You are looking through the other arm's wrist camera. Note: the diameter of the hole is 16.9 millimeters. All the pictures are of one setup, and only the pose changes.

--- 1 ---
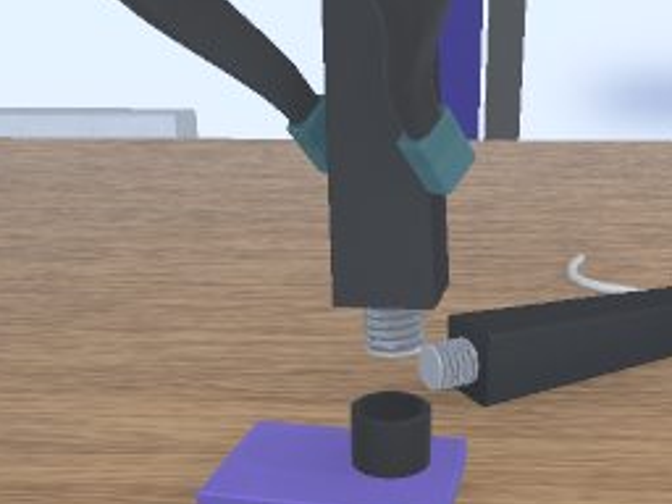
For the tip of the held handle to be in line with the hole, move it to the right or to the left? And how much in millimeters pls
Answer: left, 1.3 mm

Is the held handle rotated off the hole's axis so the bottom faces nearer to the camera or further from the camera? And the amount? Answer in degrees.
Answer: 0°

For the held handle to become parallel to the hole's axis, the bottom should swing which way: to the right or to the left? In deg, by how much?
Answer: left, 2°
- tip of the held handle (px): [395, 347]

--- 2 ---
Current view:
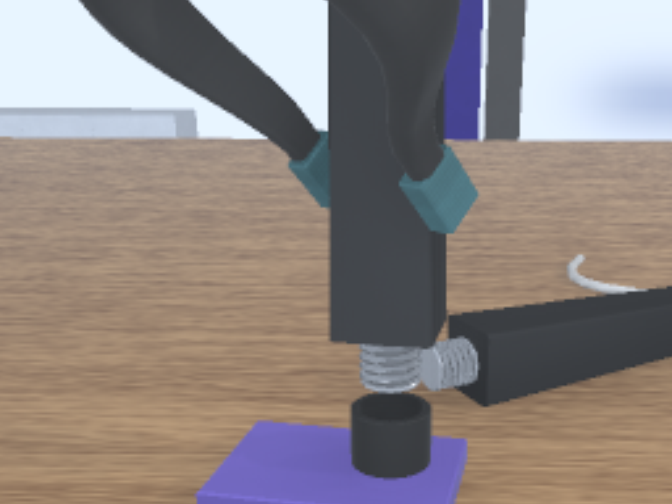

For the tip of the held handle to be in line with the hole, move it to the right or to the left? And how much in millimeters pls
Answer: 0.0 mm

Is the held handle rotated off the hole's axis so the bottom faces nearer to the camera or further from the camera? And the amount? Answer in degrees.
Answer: 0°

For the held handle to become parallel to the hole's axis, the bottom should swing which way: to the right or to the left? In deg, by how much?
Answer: 0°
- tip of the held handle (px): [390, 381]

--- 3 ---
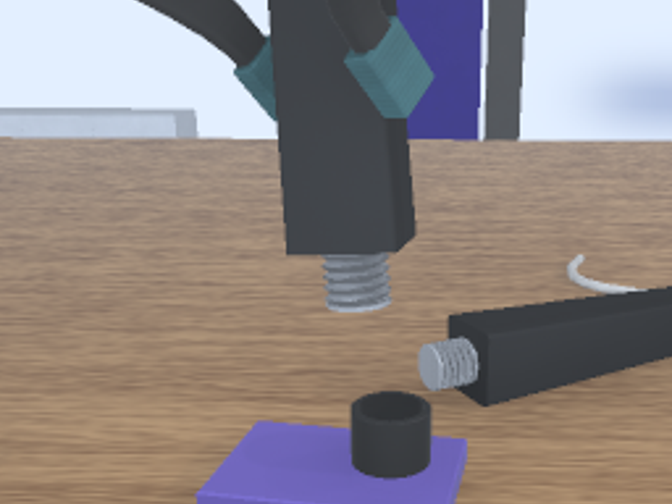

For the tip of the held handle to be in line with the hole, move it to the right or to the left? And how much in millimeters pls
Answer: right, 7.5 mm

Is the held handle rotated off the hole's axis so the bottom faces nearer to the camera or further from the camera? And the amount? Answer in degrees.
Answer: nearer, 4°

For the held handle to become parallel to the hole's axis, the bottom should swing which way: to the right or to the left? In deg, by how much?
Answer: left, 3°
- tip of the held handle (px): [359, 304]

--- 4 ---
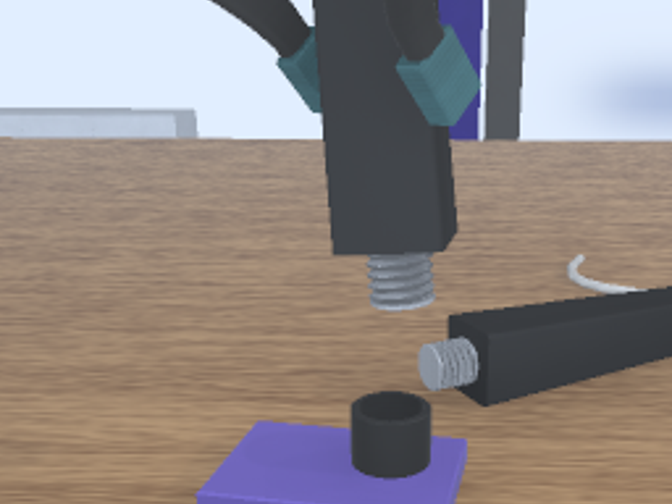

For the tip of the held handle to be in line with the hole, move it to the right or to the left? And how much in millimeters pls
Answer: left, 3.0 mm

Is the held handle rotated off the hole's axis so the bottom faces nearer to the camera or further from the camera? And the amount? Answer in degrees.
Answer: nearer, 2°

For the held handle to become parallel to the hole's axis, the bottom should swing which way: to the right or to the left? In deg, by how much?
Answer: left, 5°
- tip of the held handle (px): [402, 301]

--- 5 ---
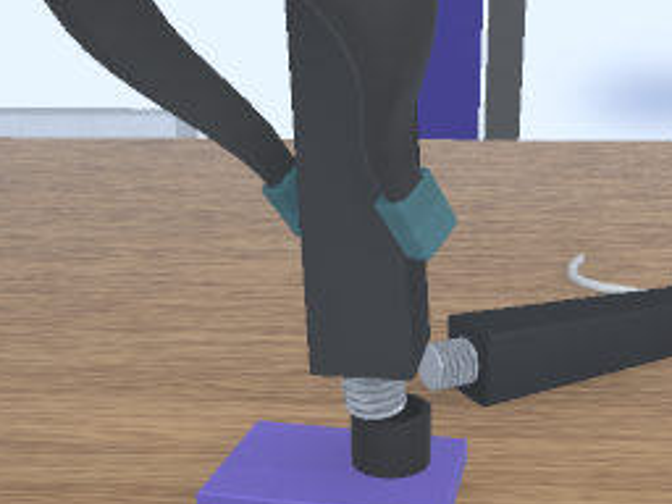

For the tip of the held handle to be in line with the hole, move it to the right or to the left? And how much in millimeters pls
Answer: right, 3.9 mm

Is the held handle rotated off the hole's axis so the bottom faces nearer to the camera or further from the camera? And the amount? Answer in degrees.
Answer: further, 6°

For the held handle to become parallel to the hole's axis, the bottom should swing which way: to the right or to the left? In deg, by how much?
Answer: left, 2°
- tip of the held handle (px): [375, 404]

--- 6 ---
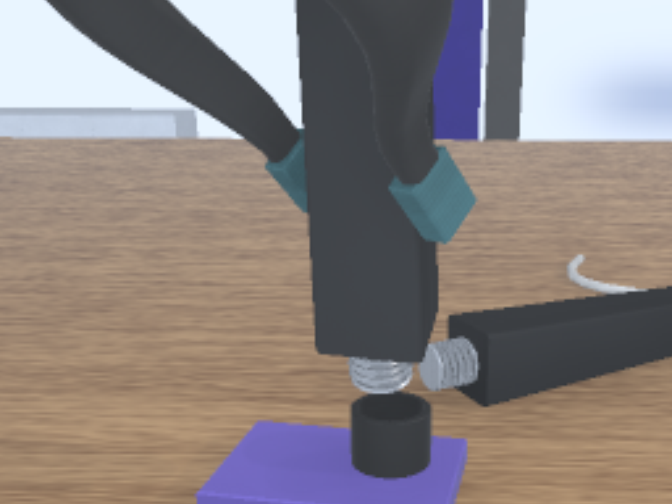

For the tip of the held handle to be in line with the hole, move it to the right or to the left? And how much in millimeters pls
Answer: right, 2.3 mm

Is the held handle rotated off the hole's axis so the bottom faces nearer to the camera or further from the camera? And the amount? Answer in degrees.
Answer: further, 15°

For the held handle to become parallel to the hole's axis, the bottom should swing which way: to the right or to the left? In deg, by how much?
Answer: left, 1°
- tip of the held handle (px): [381, 375]

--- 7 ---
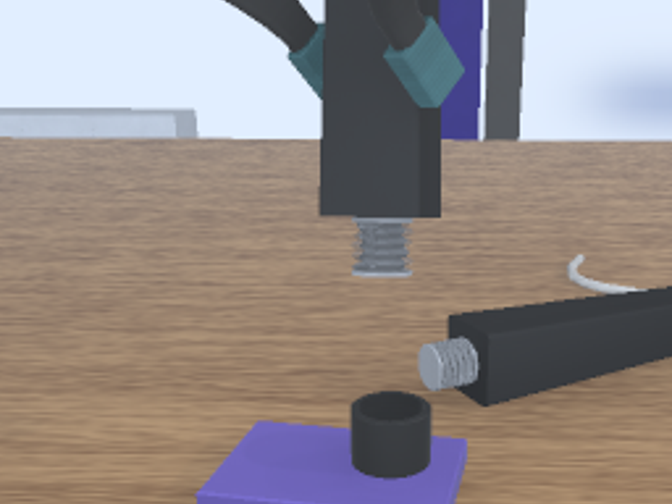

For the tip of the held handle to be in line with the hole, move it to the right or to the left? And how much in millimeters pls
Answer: right, 2.0 mm

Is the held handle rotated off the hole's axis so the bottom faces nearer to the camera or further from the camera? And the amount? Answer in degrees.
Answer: nearer, 11°

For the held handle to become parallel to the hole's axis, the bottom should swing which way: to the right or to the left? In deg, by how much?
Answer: right, 1°
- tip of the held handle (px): [381, 275]

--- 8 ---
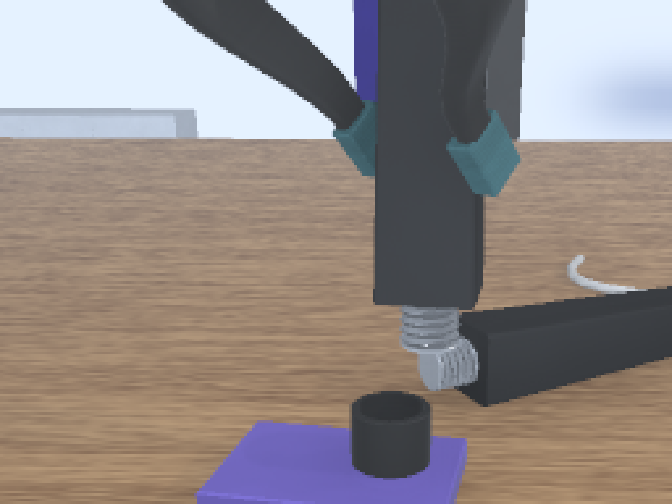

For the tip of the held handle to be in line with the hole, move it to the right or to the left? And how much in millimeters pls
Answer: left, 10.0 mm

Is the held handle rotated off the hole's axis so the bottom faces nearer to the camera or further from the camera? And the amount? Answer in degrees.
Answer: 0°

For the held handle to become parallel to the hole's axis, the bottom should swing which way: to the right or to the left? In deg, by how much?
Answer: 0°
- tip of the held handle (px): [429, 344]
